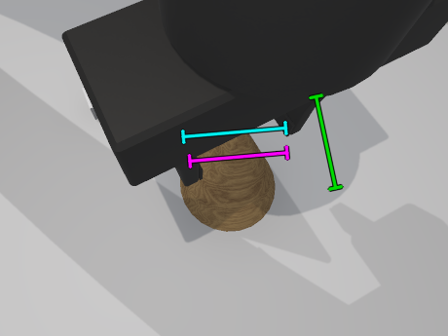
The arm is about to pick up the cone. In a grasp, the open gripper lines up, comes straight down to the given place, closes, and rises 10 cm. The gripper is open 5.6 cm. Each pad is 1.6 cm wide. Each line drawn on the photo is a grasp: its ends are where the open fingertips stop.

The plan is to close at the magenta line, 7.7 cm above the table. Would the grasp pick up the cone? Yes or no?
Yes
